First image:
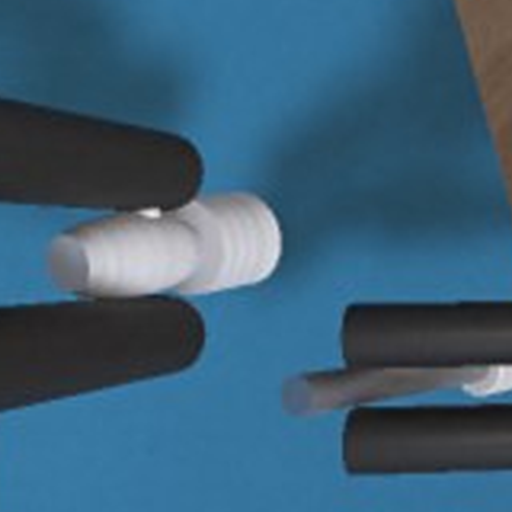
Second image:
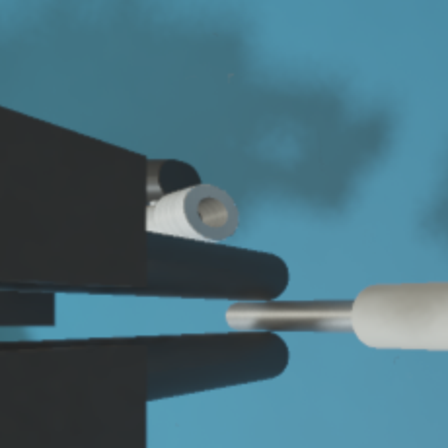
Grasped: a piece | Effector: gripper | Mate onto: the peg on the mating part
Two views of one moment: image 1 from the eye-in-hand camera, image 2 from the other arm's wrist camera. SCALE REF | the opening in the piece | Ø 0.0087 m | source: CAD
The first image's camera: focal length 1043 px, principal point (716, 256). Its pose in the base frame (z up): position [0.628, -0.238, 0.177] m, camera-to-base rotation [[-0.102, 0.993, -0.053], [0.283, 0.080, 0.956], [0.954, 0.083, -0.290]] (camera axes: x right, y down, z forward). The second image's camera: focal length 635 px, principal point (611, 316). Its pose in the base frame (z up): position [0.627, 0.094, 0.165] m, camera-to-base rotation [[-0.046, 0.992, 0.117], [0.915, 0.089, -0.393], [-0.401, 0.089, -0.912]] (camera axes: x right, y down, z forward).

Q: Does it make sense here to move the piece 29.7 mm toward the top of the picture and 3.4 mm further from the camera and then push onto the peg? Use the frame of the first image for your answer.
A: No. That move goes the wrong way. Swing the piece's rear end 7.1 deg toward the top of the picture and 5.0 deg further from the camera, pivoting on its leading end. Move the piece 29.7 mm toward the bottom of the picture and 3.4 mm further from the camera. Then slide it straight on.
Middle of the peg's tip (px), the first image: (295, 396)
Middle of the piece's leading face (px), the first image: (243, 238)
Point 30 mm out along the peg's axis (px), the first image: (154, 420)
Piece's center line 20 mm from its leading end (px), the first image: (151, 251)
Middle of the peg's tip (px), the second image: (240, 316)
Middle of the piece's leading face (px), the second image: (212, 212)
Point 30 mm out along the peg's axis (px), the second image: (184, 316)
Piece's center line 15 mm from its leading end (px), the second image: (180, 221)
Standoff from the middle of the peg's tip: 12.6 mm
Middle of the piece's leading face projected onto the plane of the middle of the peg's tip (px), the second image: (237, 208)
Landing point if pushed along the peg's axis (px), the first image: (297, 238)
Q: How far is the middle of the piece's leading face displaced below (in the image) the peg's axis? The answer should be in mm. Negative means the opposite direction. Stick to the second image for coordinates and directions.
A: -29.7
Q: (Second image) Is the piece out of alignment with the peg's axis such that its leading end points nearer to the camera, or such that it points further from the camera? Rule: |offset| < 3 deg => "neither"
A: Further
